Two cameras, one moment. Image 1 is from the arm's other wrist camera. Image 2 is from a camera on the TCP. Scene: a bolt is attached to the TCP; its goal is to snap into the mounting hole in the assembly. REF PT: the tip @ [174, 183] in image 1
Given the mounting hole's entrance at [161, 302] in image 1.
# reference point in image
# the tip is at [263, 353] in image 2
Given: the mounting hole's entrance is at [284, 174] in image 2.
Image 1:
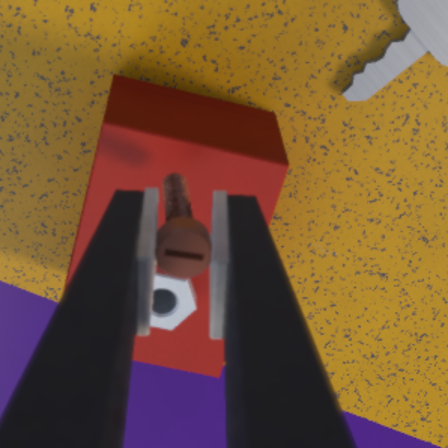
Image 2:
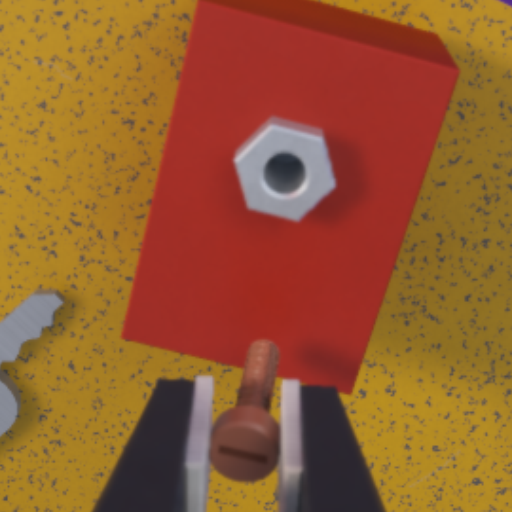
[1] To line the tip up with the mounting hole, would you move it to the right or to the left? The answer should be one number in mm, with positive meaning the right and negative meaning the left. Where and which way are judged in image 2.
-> 1.4
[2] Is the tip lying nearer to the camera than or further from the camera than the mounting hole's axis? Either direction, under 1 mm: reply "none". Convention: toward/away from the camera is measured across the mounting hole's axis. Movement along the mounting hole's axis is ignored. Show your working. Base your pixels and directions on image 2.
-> Image 2: tip at [263, 353], mounting hole at [284, 174]
Image 1: tip at [174, 183], mounting hole at [161, 302]
Let g be the gap along the axis, d the offset away from image 2's camera, and s the offset to the right in image 2
s ≈ -1.4 mm
In image 2 it looks 27.0 mm out along the axis: 0.29 g + 0.96 d + 0.01 s = 27.0
In image 1 it looks -22.6 mm out along the axis: 0.56 g - 0.83 d - 0.01 s = -22.6
Solving: g = 0.9 mm, d = 27.9 mm
So: Further
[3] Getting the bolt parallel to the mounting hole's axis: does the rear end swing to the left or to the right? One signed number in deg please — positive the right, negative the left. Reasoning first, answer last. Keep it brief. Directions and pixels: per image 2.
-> Tip at [263, 353]
20 mm back along its center line: [249, 422]
If it were straight, that would be at [259, 419]
The difference has a component of 9.1 px to the left
At about 7.38 px/mm, that's 9.1 / 7.38 = 1.2 mm
Its rear end leans asin(1.2 / 20) = 3° that way, so its tip points to the right
So: 3
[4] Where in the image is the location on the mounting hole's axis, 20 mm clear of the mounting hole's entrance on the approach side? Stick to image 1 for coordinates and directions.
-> [159, 363]
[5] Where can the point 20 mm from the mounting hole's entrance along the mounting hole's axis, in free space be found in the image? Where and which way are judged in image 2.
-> [282, 222]
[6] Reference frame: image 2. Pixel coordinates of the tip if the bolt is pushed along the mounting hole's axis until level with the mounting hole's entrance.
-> [264, 350]
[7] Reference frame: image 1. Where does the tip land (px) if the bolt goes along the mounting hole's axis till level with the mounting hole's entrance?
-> [174, 181]
